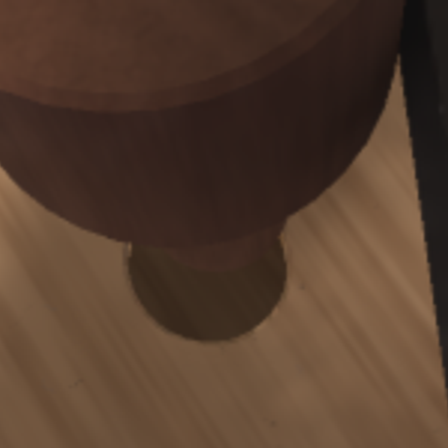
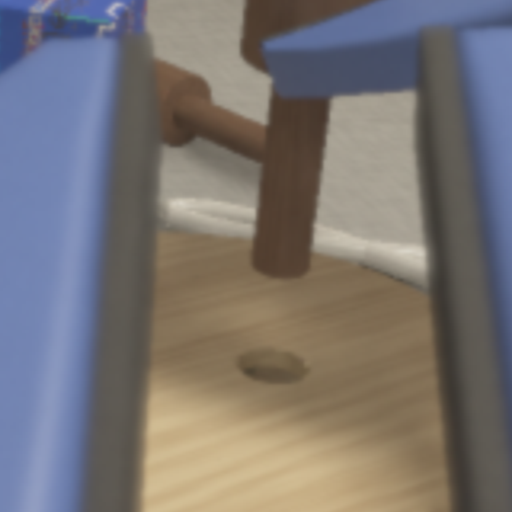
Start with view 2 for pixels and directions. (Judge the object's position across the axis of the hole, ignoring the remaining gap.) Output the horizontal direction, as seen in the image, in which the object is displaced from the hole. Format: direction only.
left
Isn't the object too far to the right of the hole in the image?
No
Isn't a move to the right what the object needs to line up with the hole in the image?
Yes
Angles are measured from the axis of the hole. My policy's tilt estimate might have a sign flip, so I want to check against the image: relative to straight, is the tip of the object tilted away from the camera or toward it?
The tip is tilted away from the camera.
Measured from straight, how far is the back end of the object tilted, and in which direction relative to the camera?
4°, toward the camera
